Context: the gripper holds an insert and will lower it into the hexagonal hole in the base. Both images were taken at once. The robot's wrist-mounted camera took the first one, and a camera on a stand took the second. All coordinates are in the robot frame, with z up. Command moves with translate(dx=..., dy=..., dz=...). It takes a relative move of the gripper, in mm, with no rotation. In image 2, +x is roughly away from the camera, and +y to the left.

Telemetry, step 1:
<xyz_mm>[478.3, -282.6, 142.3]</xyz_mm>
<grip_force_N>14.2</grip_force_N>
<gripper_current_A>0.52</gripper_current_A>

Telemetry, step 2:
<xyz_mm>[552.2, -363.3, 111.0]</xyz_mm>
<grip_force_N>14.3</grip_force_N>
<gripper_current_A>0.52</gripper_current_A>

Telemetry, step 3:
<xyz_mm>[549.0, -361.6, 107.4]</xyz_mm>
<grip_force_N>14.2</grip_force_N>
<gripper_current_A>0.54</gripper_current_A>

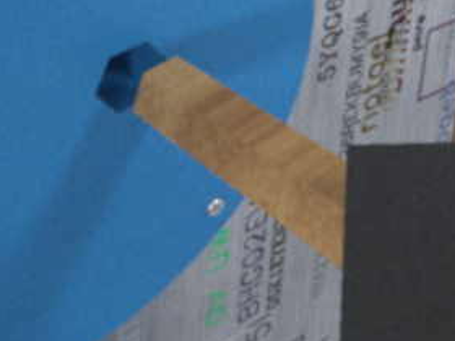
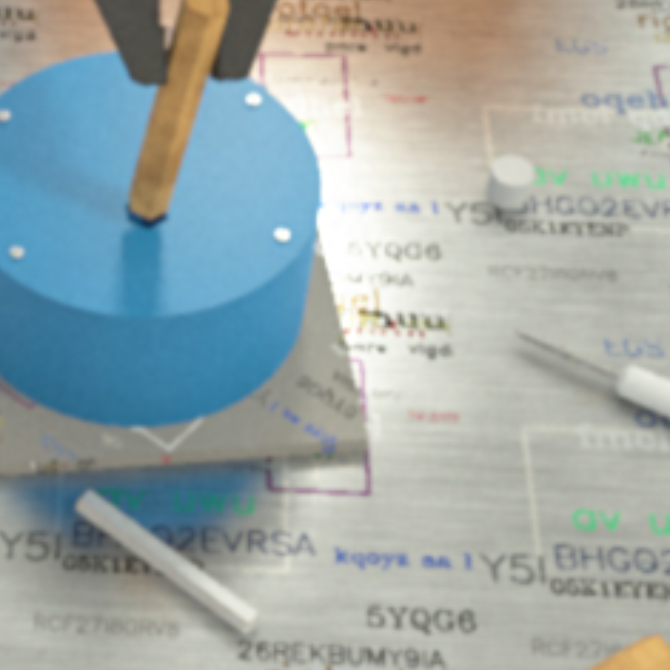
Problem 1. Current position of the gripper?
[549.0, -361.6, 107.4]
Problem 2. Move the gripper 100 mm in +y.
translate(dx=0.0, dy=100.0, dz=0.0)
